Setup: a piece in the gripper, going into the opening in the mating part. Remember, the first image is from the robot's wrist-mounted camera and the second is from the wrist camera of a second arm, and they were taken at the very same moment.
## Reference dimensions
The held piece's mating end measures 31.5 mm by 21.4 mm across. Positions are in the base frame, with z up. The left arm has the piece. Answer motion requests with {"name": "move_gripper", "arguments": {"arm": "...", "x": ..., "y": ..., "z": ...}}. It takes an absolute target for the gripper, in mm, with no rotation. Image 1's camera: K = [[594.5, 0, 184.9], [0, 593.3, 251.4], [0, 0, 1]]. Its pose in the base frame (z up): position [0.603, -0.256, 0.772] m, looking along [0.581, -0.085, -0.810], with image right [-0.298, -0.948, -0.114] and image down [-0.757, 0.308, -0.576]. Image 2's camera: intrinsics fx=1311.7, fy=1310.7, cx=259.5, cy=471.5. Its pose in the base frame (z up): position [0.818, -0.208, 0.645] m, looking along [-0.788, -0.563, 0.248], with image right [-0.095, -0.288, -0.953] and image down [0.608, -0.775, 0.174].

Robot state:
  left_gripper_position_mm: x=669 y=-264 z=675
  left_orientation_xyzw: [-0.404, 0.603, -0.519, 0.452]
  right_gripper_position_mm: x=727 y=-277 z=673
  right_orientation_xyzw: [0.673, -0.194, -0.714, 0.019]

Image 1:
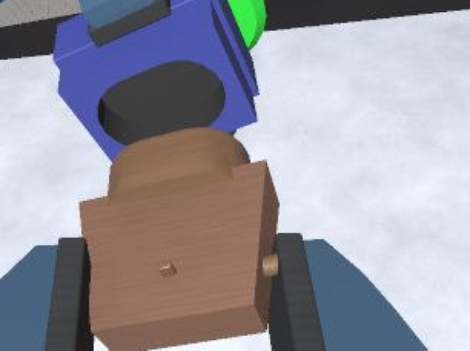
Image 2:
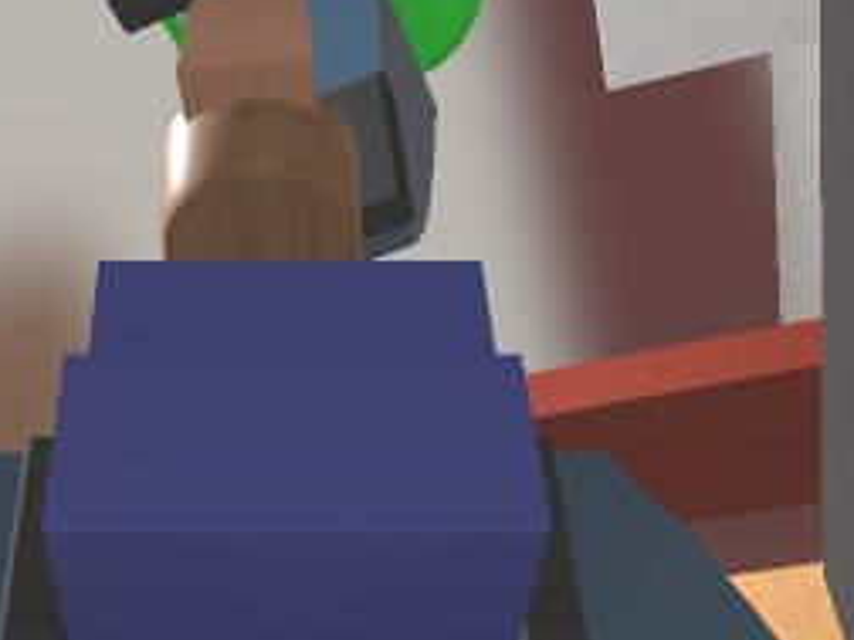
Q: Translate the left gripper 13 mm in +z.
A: {"name": "move_gripper", "arguments": {"arm": "left", "x": 669, "y": -264, "z": 688}}

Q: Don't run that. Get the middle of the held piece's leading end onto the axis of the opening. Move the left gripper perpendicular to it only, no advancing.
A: {"name": "move_gripper", "arguments": {"arm": "left", "x": 670, "y": -260, "z": 672}}
